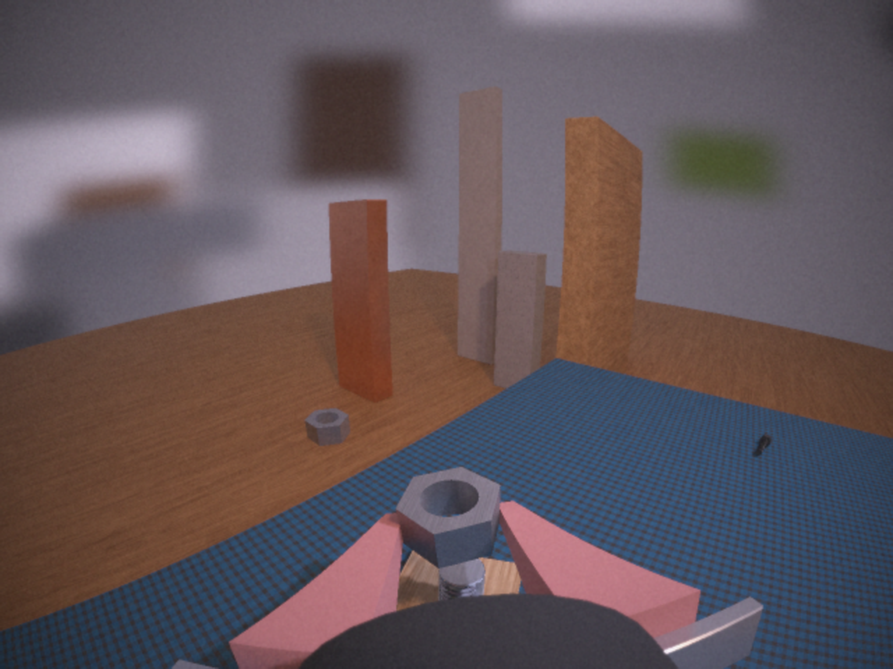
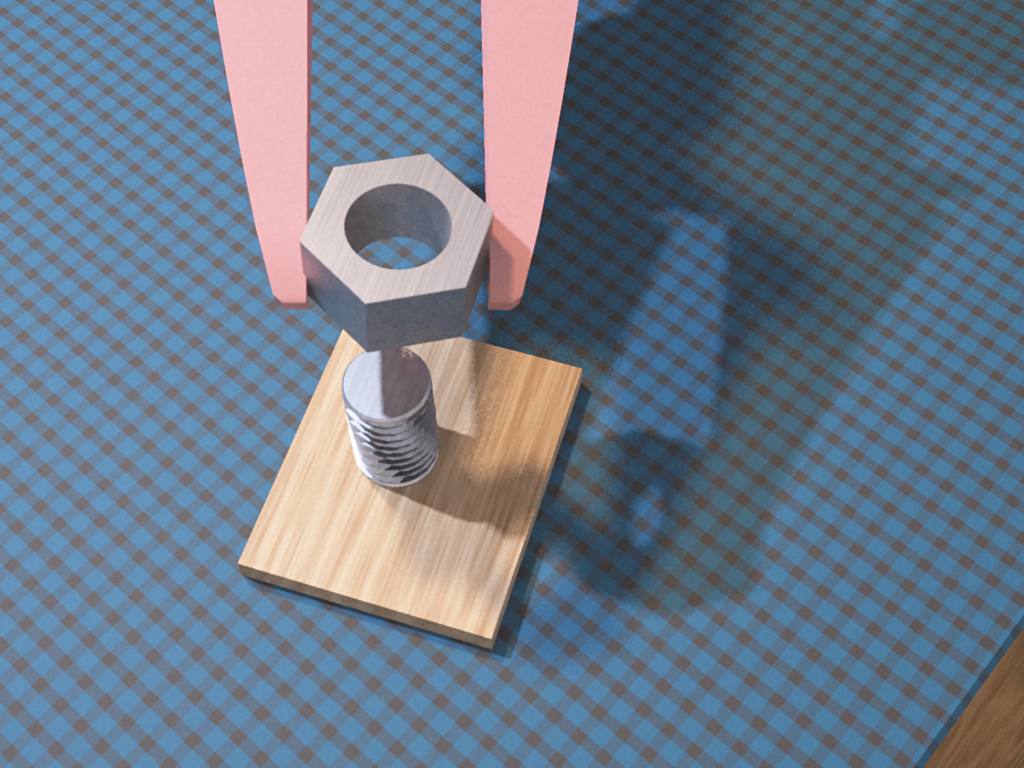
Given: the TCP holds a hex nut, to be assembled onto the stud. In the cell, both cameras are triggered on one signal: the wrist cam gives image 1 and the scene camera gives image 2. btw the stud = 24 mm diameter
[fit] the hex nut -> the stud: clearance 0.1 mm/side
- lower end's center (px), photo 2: (398, 278)
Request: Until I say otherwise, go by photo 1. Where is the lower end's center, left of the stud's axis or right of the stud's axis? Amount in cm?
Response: left, 0.5 cm
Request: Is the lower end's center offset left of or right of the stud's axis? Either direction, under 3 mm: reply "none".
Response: left
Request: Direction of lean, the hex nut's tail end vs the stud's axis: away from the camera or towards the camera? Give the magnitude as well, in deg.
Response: 0°
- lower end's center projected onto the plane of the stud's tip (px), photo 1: (451, 580)
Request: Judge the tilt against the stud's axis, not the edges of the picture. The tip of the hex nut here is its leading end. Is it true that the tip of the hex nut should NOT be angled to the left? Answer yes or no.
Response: no
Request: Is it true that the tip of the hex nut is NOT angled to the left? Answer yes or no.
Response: yes
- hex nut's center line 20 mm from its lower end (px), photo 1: (449, 498)
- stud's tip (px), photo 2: (386, 381)
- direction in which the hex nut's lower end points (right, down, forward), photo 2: [-0.07, 0.51, 0.86]
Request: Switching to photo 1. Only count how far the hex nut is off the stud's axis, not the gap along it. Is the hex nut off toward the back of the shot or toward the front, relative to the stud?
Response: Toward the front
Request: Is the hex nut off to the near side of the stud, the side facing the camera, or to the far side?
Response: near
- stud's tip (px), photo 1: (462, 568)
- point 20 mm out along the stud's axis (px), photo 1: (463, 542)
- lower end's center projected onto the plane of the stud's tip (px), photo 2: (408, 356)
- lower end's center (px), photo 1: (452, 532)
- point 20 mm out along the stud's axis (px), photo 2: (379, 339)
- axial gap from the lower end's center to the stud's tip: 3.5 cm
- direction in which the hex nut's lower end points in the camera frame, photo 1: [0.07, 0.96, 0.29]
